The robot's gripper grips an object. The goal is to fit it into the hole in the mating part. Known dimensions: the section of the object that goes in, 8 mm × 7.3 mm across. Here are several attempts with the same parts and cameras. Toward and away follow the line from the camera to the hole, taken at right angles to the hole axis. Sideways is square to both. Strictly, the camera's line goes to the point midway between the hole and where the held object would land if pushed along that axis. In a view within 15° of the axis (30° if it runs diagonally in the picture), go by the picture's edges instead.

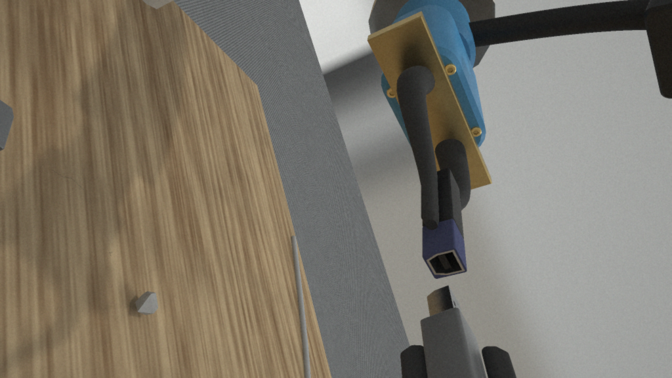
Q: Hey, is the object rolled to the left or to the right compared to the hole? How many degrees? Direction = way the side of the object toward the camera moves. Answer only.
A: left, 2°

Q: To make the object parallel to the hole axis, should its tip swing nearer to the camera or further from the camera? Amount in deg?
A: nearer, 8°

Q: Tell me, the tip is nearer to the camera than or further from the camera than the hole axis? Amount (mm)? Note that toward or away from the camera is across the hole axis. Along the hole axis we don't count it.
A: further, 0.9 mm

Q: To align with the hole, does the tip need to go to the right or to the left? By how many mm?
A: right, 1.3 mm

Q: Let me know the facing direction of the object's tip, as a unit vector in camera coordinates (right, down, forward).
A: [0.05, -0.50, 0.87]

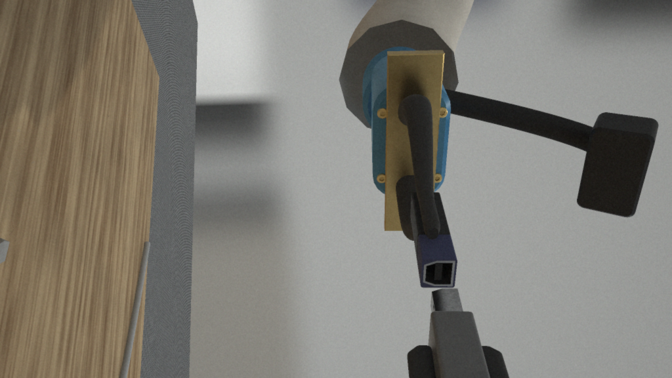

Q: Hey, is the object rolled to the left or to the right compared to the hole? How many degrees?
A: 0°

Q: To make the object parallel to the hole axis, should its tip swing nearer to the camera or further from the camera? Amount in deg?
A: 0°

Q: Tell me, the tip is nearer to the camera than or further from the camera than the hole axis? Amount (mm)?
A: 0.0 mm

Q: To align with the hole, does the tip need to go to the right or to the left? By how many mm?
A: 0.0 mm

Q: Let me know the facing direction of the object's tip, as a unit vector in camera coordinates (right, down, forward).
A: [0.05, -0.50, 0.87]

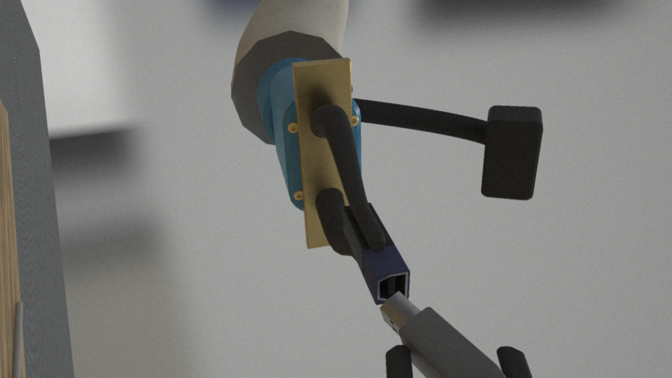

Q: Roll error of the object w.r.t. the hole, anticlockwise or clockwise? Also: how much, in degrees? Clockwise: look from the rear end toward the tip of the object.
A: anticlockwise, 16°

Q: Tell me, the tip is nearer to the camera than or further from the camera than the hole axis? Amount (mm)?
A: further, 1.0 mm

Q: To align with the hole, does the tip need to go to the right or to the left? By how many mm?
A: right, 2.8 mm

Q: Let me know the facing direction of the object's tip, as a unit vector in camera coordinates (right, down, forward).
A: [-0.51, -0.39, 0.77]

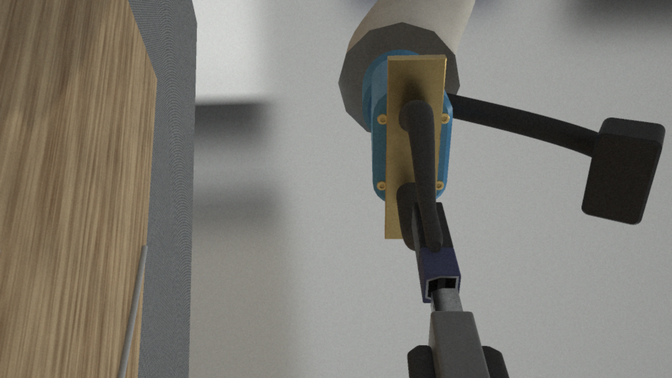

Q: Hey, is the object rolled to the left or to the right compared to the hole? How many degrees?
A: 0°

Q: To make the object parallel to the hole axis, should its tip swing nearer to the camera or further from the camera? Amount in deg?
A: 0°

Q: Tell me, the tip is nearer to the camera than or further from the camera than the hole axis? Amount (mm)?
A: nearer, 0.1 mm

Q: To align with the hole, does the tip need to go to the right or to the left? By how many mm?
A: left, 0.1 mm

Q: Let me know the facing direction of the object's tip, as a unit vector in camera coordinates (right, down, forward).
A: [0.05, -0.50, 0.87]

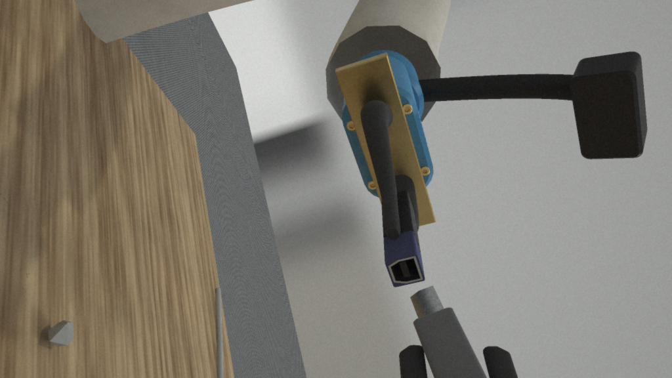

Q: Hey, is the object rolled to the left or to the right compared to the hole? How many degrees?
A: left, 1°

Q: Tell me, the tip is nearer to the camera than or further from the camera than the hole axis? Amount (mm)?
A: nearer, 2.1 mm

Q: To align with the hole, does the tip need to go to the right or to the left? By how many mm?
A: left, 4.6 mm

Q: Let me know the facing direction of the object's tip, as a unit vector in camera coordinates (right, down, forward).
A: [-0.15, -0.49, 0.86]

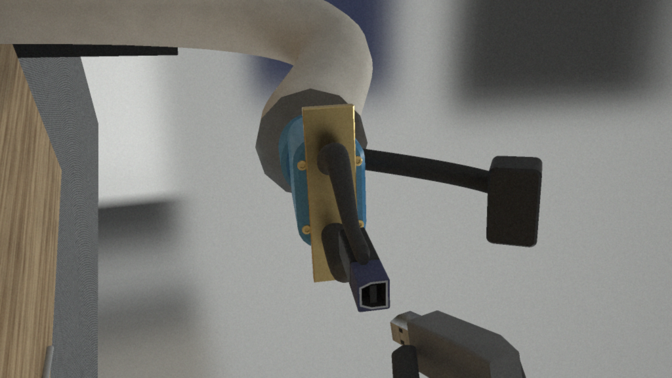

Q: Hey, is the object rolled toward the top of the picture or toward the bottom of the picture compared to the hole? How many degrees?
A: down, 2°

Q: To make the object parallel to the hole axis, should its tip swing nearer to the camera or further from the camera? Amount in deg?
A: nearer, 10°

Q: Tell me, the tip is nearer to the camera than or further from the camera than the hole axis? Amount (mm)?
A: further, 2.8 mm

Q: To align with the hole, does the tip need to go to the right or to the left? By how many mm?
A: left, 4.0 mm

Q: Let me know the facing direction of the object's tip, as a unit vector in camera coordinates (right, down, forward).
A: [-0.43, -0.02, 0.90]
